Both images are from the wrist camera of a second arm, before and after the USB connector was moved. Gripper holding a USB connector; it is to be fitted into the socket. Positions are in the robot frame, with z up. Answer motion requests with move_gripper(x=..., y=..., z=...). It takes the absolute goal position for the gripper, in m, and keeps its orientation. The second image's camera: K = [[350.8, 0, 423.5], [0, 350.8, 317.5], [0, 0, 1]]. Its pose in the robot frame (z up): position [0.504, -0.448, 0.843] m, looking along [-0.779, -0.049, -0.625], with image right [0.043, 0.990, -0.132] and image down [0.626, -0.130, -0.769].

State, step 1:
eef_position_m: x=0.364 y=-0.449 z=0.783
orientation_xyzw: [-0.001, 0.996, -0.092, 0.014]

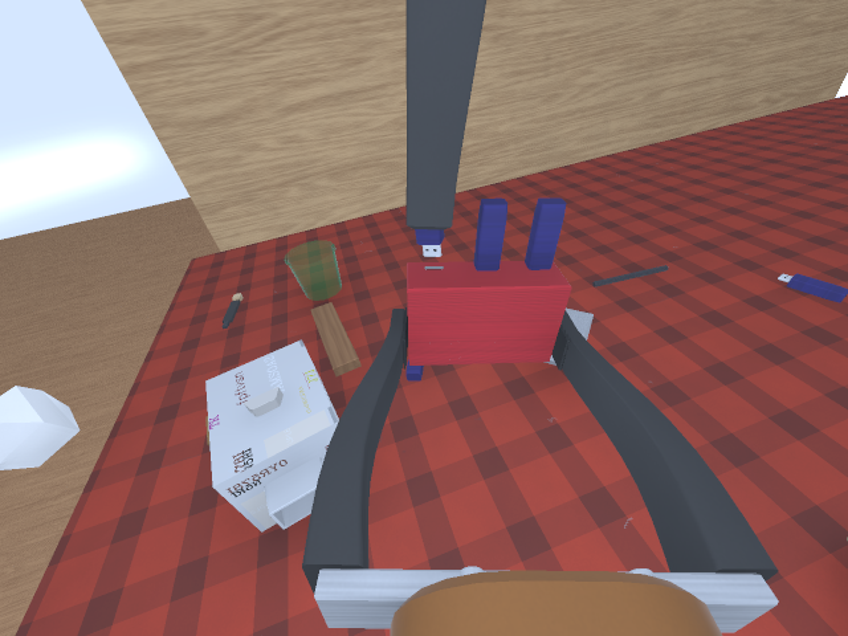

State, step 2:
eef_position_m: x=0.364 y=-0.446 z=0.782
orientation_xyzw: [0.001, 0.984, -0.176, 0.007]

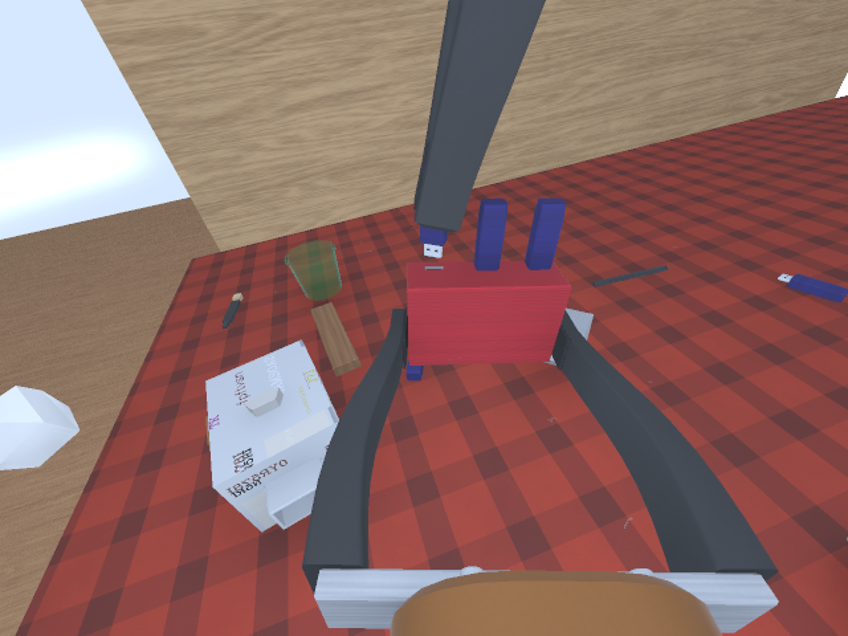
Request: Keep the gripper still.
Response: move_gripper(x=0.364, y=-0.446, z=0.782)
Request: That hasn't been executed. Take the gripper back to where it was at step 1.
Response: move_gripper(x=0.364, y=-0.449, z=0.783)
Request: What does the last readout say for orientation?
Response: [0.001, 0.984, -0.176, 0.007]
